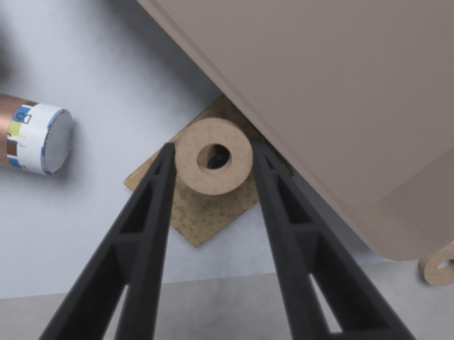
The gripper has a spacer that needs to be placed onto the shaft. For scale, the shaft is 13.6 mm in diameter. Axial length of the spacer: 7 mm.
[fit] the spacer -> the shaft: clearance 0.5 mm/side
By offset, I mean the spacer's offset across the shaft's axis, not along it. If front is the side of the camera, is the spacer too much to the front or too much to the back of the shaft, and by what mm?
Too much to the front, 11.3 mm.
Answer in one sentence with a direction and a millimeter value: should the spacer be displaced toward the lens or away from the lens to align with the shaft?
It should be displaced 11.3 mm away from the lens.
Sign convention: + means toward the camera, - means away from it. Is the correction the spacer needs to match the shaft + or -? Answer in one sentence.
The correction is -.
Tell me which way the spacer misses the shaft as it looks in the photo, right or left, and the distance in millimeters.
Left, 3.1 millimeters
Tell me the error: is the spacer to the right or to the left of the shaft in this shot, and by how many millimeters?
To the left, 3.1 millimeters
